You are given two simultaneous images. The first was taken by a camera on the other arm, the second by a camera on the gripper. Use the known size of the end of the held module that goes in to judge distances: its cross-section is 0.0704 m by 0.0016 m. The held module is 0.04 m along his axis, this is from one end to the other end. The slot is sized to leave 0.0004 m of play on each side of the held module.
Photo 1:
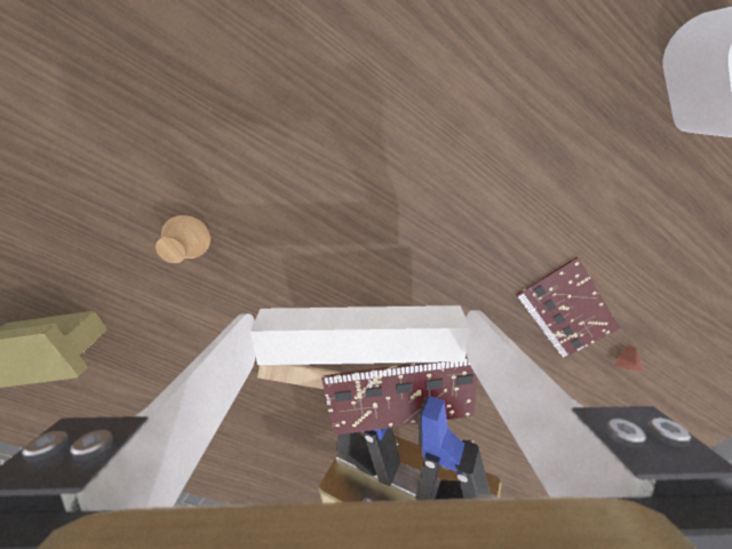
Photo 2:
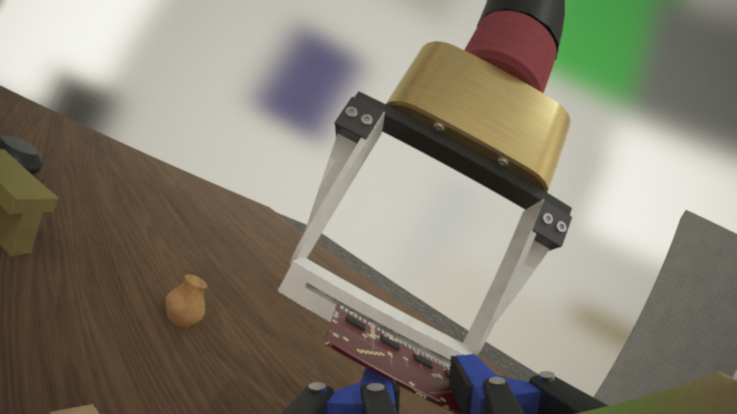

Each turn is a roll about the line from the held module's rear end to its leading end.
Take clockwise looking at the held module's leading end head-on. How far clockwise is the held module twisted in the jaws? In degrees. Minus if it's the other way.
-32
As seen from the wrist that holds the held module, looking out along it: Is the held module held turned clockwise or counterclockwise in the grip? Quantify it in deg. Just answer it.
Clockwise, 32 degrees
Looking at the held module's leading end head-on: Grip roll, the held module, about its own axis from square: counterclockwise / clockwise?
Counterclockwise
